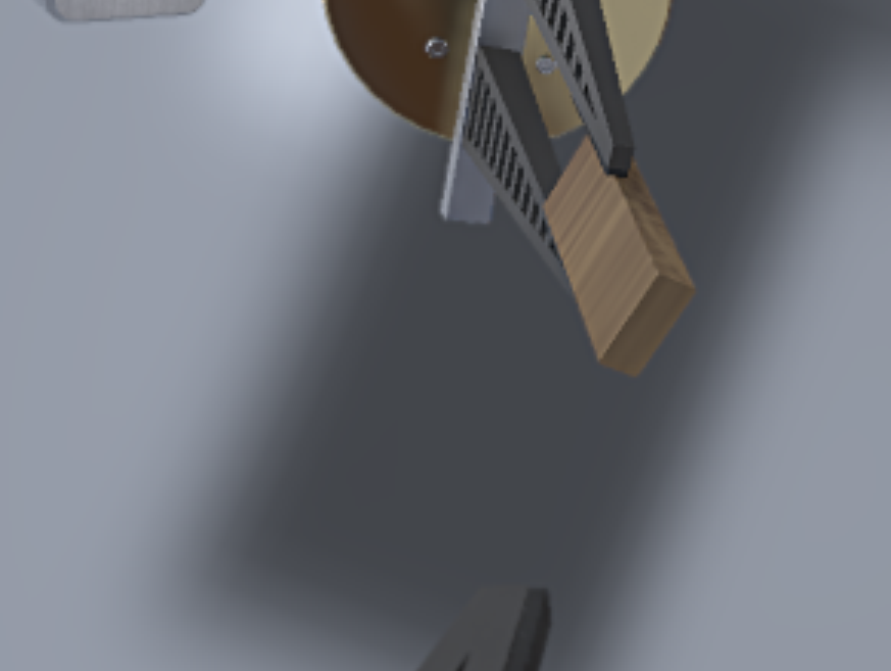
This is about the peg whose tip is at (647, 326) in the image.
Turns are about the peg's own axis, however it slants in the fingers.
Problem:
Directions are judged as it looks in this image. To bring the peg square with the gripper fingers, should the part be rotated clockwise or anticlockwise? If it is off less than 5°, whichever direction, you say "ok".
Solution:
Anticlockwise
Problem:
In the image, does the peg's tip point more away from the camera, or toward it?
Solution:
Toward
